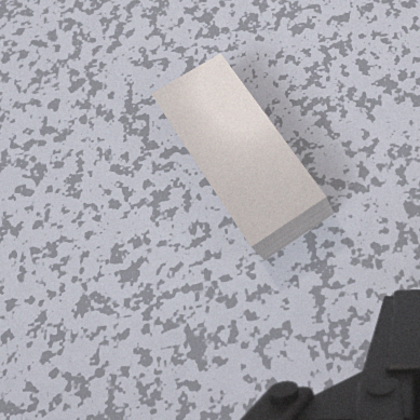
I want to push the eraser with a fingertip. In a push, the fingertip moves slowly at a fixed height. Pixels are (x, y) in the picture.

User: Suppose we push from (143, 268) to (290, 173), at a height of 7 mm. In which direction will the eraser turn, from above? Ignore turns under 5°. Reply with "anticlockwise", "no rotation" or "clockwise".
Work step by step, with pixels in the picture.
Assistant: In the picture, it goes mostly right.
The center of mass is at (241, 153).
The push's line passes below the center of mass.
Pushing right, below the center of mass, turns it counterclockwise.
Answer: anticlockwise
